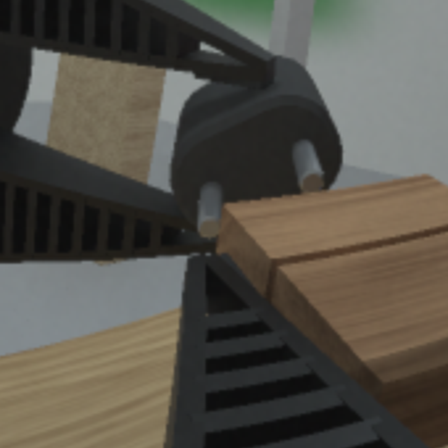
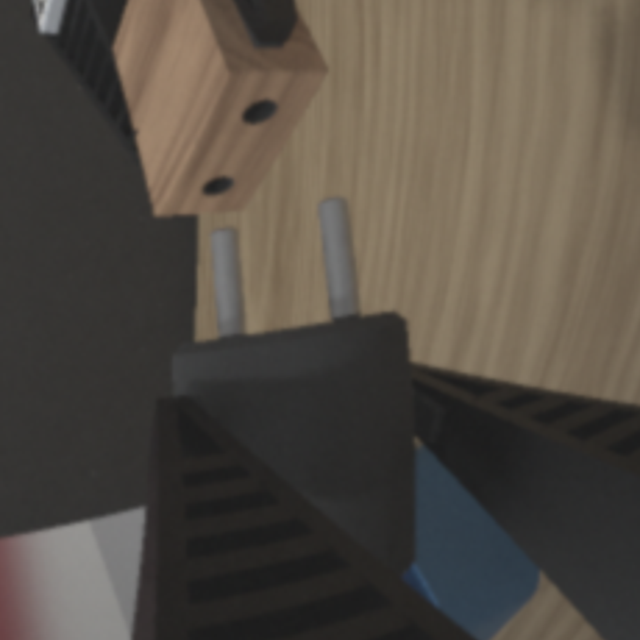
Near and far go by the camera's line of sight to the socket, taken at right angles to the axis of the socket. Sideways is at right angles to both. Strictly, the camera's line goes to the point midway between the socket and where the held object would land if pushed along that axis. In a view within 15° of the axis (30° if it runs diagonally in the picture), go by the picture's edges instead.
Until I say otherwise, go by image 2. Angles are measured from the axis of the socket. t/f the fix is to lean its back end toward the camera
true

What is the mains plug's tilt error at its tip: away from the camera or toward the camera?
The tip is off by 18.0° toward the camera.

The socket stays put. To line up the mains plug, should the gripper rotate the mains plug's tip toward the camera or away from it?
Rotate the tip 18.0° away from the camera.

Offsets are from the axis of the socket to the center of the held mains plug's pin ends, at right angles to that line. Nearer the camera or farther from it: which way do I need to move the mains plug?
Farther from it.

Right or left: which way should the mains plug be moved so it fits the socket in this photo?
left

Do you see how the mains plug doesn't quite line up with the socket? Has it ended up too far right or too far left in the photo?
It's ended up too far right.

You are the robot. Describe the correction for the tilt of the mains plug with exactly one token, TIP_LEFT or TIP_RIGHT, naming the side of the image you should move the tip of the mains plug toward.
TIP_LEFT

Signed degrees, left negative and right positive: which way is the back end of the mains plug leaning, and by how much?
-11.2°

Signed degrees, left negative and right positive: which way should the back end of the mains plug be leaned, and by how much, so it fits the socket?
+11.2°
